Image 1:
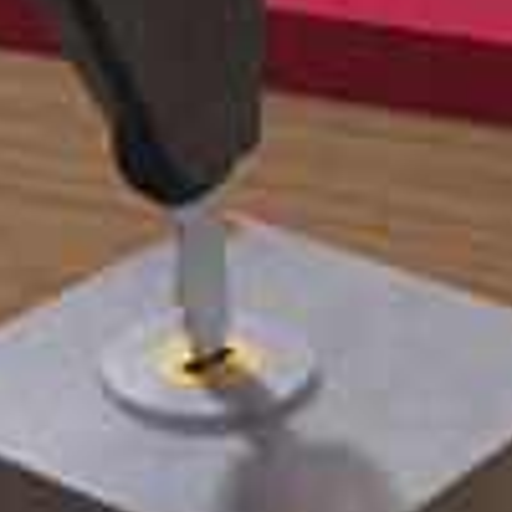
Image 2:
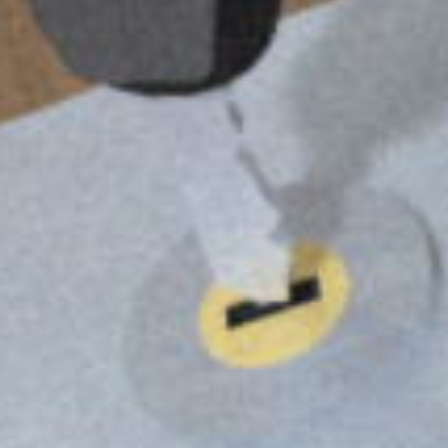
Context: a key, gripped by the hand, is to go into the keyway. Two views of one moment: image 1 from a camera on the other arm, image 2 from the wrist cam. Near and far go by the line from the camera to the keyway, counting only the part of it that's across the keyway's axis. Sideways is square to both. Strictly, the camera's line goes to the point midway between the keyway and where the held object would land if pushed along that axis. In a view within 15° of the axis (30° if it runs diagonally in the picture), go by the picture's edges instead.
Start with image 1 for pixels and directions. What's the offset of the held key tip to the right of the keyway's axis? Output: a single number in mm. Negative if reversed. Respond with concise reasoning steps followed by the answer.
Tip at (203,354), keyway at (207,359)
Gap along the axis ≈ 1.2 mm
Pushed straight in, it lands at (204,361)
Its miss has a component of 3.4 px left
Scale that way ≈ 7.2 px/mm
Offset = 3.4 / 7.2 = 0.5 mm
Answer: -0.5
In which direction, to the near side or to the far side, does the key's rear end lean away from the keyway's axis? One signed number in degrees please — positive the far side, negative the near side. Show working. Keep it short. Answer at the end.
If it were straight, the key would be seen about 62° from end-on
It's seen about 56° from end-on
Its rear end leans 62 - 56 = 6° to the near side, so its tip points to the far side
Answer: -6
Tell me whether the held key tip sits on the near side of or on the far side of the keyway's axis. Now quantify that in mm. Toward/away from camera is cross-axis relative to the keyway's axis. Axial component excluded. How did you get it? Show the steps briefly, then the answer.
Image 1: tip at (203,354), keyway at (207,359)
Image 2: tip at (275,291), keyway at (273,302)
Let g be the gap along the axis, d the offset away from image 1's camera, and s the offset to the right in image 1
s ≈ -0.5 mm
In image 1 it looks 0.8 mm out along the axis: 0.88 g + 0.48 d = 0.8
In image 2 it looks 0.7 mm across the axis (right is positive): -0.91 d - 0.41 s = 0.7
Solving: g = 1.2 mm, d = -0.5 mm
Answer: near side, 0.5 mm
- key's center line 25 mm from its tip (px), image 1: (188,194)
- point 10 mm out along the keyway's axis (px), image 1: (205,294)
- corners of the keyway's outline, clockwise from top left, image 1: (177,369), (219,344), (236,350), (194,376)
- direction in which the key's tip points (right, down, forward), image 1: [0.05, 0.72, 0.70]
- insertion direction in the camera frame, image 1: [0.00, 0.79, 0.62]
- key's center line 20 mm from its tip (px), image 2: (209,125)
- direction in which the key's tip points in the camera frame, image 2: [0.20, 0.79, 0.57]
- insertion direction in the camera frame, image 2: [0.30, 0.74, 0.60]
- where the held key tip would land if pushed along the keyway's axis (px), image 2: (280,300)
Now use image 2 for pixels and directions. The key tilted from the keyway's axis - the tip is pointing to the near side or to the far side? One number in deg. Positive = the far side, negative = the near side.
0
